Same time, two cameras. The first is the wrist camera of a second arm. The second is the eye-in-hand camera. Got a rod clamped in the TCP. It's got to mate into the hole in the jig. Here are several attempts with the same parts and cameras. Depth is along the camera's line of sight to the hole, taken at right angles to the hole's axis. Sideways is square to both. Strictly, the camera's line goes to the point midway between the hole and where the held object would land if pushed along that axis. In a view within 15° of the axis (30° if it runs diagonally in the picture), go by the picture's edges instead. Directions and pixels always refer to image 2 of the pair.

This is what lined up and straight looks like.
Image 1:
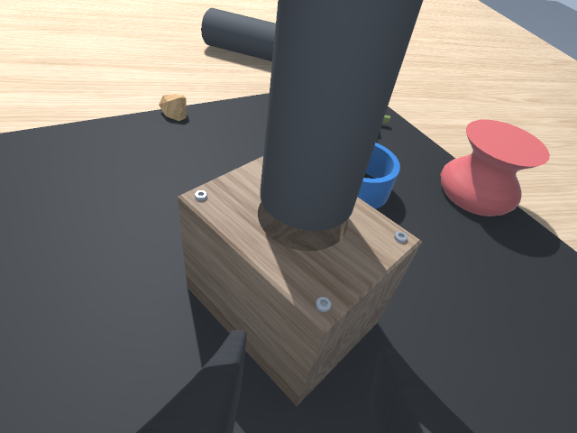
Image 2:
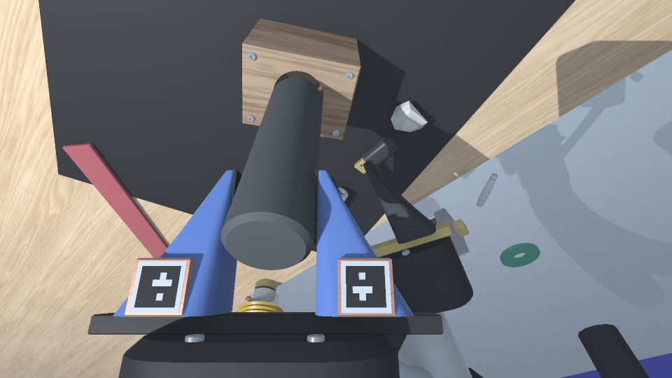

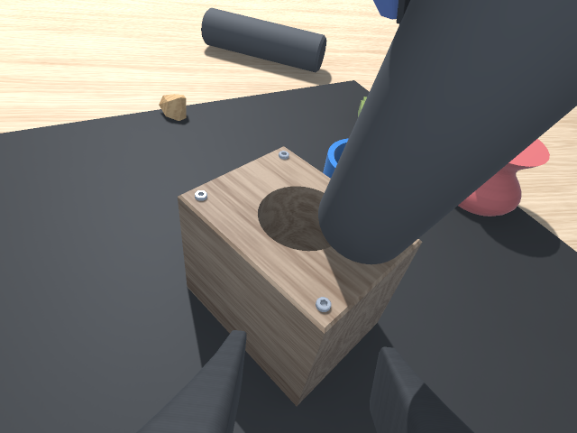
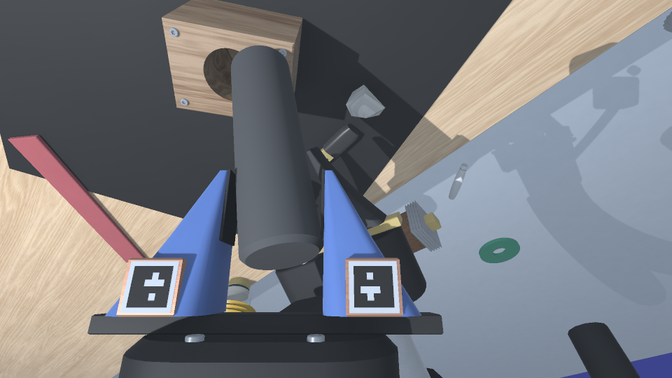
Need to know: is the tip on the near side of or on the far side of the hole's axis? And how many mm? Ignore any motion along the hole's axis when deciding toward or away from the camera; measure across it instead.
16 mm to the near side
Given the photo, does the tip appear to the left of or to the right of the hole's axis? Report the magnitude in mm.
11 mm right
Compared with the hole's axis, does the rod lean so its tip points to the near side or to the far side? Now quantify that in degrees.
6.1° to the near side
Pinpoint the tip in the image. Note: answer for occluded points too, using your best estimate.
(260, 68)
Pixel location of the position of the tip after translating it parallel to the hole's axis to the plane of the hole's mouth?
(262, 65)
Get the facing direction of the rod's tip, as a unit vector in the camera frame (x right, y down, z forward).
[-0.21, -0.83, 0.52]

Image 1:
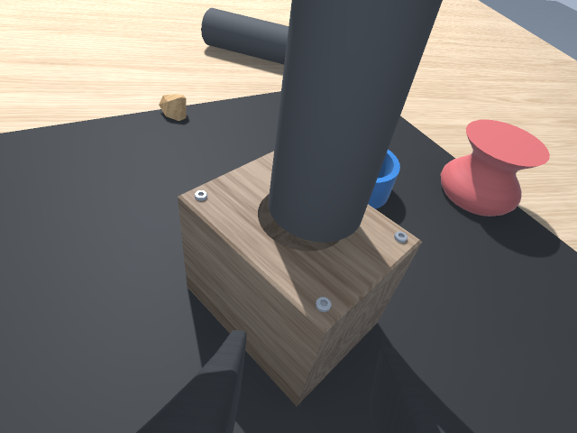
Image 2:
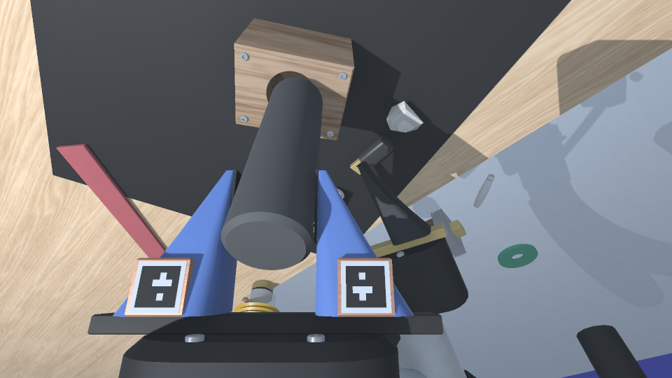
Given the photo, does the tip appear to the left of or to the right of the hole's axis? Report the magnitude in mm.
4 mm right
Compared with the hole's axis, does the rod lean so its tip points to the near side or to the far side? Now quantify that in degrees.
0.0°
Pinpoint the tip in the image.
(297, 101)
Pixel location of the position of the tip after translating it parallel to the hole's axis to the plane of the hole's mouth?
(298, 97)
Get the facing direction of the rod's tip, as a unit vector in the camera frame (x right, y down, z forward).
[0.00, -0.66, 0.75]

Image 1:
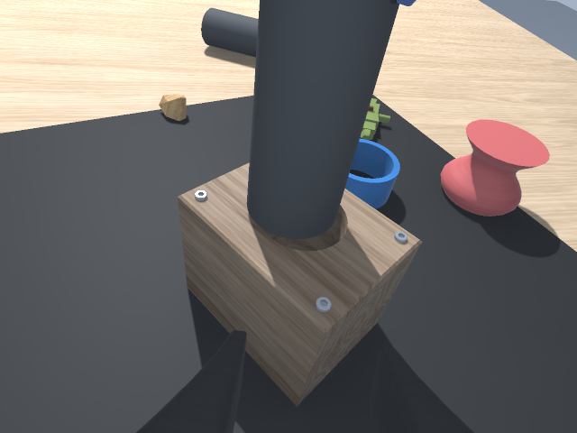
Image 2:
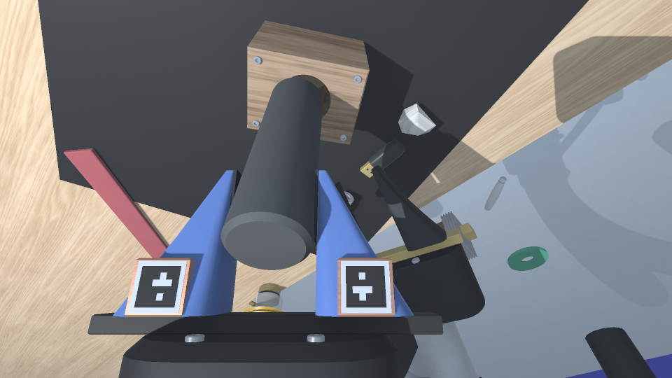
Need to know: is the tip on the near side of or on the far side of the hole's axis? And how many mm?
2 mm to the far side
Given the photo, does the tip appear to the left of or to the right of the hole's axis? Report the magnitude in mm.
4 mm left
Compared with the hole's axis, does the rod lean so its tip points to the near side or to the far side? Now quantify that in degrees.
0.0°
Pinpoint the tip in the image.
(297, 101)
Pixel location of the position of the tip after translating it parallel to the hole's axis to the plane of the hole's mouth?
(297, 100)
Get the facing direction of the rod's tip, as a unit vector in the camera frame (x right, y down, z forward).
[0.00, -0.66, 0.75]

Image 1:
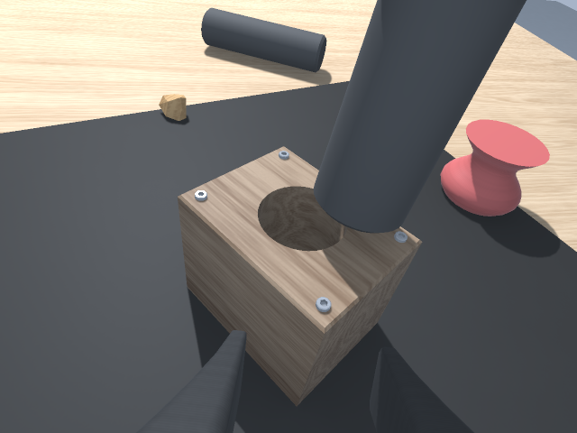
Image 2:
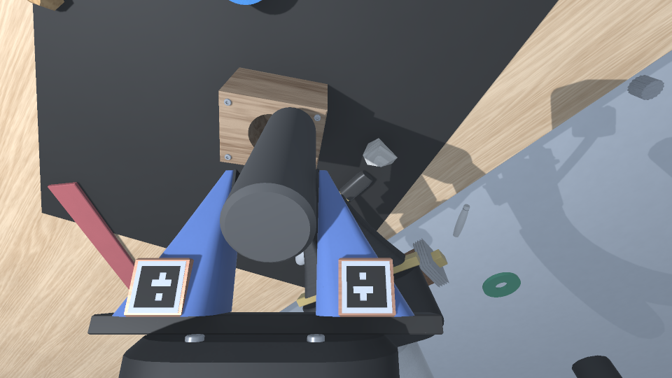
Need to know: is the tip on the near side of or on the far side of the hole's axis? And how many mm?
12 mm to the near side
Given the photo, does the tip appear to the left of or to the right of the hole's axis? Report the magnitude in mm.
11 mm right
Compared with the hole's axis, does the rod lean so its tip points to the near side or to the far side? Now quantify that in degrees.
9.0° to the far side
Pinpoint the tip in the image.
(291, 130)
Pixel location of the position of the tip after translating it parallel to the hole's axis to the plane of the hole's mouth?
(292, 125)
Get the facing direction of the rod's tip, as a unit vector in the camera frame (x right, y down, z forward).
[-0.06, -0.44, 0.90]
